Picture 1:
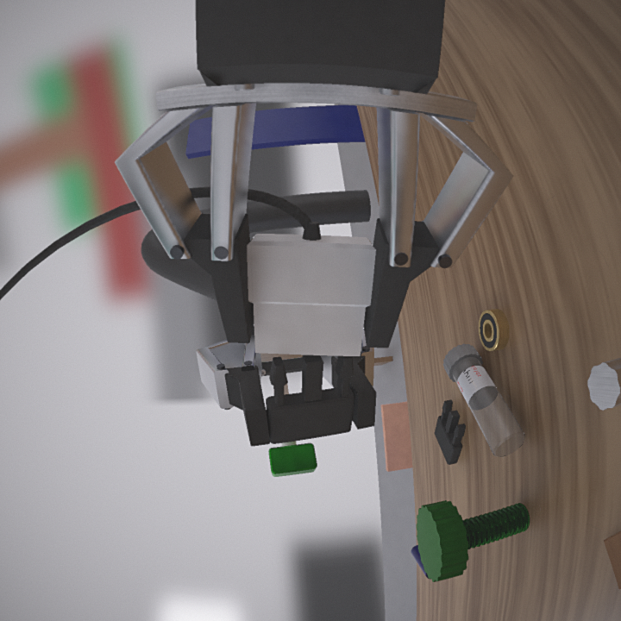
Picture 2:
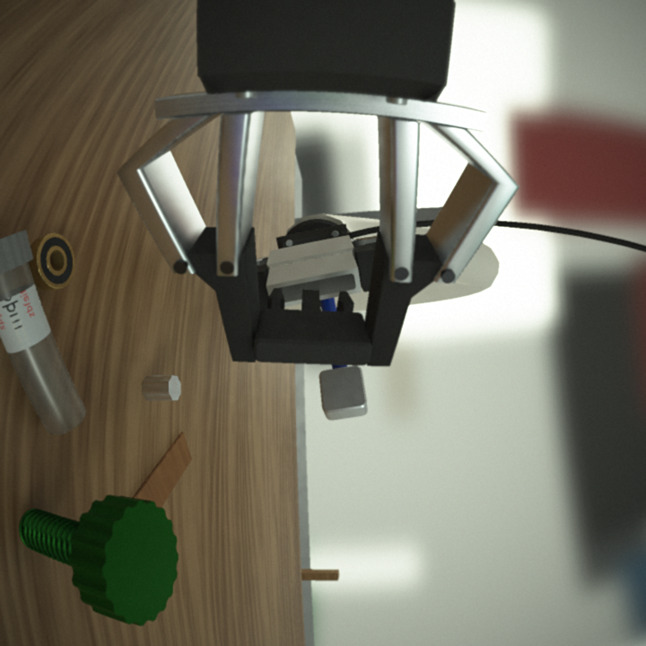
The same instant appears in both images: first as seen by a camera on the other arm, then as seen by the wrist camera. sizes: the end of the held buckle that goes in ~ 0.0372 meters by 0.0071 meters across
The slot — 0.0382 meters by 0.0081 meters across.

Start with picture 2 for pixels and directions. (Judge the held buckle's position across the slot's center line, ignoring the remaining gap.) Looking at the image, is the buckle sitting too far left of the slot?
Yes

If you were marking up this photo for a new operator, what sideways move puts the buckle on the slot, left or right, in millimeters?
Right, 2 mm

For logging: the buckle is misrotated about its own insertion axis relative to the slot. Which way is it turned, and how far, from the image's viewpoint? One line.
clockwise 15 degrees

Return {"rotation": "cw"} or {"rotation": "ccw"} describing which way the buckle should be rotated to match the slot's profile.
{"rotation": "ccw"}

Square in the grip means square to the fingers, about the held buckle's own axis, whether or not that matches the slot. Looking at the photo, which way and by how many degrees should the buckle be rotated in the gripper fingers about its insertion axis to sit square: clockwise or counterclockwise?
counterclockwise, 2°

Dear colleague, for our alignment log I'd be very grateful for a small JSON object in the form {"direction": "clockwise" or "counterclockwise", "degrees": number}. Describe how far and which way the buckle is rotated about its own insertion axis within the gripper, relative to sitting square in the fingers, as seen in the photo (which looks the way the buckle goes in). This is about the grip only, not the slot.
{"direction": "clockwise", "degrees": 2}

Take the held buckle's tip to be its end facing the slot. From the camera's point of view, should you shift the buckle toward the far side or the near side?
The near side

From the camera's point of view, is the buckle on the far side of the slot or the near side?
The far side

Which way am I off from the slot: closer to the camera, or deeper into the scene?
Deeper into the scene.
